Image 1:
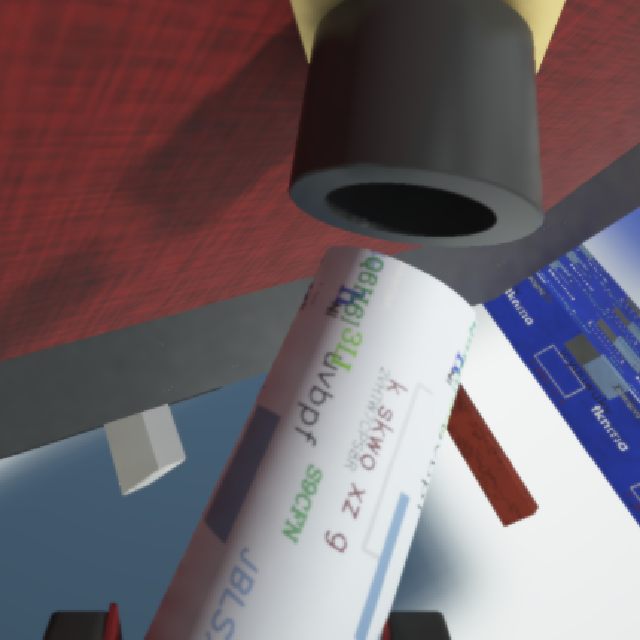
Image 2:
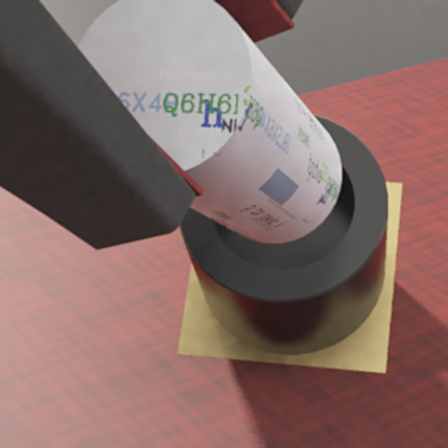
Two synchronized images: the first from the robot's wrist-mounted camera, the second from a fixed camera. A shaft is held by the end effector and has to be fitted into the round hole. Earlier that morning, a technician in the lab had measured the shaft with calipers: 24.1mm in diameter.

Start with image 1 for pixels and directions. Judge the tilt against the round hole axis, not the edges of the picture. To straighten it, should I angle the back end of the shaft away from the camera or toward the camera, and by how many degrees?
Away from the camera, 8 degrees
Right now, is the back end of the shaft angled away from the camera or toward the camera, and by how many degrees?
Toward the camera, 8 degrees
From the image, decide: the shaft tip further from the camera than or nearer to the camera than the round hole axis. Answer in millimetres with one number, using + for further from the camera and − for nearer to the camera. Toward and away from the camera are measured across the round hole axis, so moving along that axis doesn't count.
-0.4
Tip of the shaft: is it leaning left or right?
Right.
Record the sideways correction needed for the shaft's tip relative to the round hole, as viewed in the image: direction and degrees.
Left, 16°
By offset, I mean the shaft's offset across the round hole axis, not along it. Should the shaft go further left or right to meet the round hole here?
right
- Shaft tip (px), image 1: (396,288)
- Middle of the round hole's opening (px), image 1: (406,212)
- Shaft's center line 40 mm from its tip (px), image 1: (280,586)
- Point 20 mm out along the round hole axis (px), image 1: (398,342)
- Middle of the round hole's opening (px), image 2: (282,202)
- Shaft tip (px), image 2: (275,176)
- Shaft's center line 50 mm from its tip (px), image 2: (185,103)
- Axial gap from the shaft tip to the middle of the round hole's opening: 12.3 mm
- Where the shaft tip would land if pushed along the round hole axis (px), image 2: (279,206)
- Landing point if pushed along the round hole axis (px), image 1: (401,211)
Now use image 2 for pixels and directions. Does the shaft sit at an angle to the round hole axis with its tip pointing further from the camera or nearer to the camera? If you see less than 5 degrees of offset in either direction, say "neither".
Further
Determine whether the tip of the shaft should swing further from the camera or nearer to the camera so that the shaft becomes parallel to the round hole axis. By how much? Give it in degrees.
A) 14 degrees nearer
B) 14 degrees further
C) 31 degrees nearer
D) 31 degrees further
A
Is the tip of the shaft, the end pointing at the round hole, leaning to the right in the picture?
Yes
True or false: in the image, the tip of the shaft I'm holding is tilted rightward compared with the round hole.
True
